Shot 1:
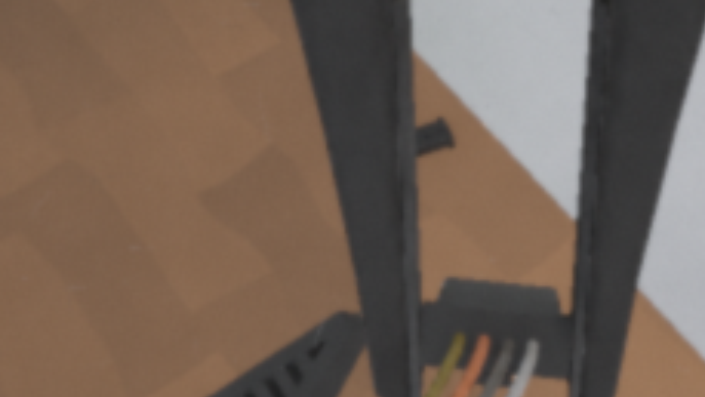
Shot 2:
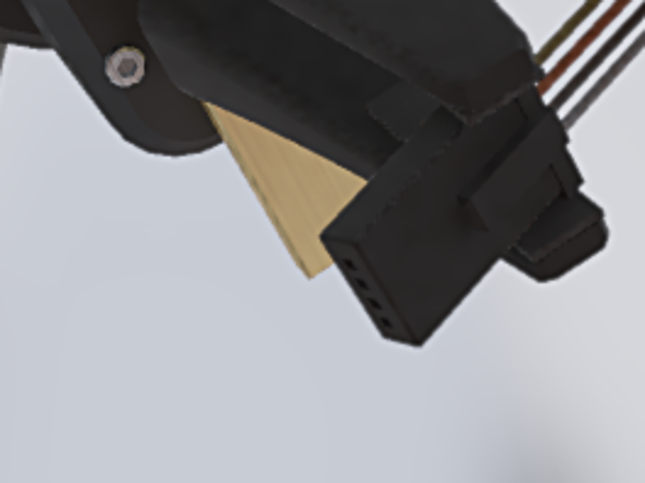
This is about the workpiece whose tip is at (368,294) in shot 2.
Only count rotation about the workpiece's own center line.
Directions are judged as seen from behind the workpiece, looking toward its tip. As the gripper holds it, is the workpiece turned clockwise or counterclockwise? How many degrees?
clockwise, 5°

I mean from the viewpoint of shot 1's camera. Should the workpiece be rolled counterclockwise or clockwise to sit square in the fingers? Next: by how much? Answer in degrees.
counterclockwise, 5°

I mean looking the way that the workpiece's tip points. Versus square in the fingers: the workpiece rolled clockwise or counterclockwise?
clockwise
